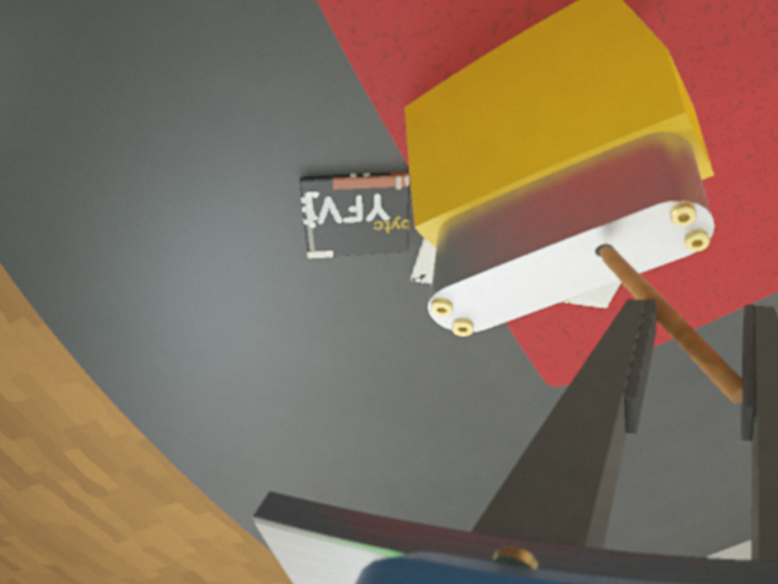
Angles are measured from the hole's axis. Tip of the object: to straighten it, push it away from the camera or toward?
Toward

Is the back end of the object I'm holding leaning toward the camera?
Yes.

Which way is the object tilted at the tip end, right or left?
Left

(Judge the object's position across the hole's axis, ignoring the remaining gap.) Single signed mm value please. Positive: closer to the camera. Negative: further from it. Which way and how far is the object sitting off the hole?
2.6

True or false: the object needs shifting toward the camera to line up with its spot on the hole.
False

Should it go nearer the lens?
No
